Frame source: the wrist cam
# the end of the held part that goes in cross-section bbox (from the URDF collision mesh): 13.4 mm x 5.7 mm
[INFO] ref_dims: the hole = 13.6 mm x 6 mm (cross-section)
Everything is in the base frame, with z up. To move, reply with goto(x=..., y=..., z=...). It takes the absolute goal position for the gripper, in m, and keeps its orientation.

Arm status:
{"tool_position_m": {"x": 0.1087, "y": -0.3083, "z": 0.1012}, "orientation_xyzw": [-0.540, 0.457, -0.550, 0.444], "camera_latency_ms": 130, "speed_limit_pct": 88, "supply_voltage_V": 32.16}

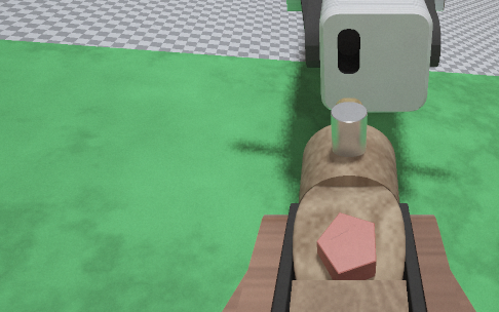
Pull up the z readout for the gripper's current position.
0.1012
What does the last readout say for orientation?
[-0.540, 0.457, -0.550, 0.444]
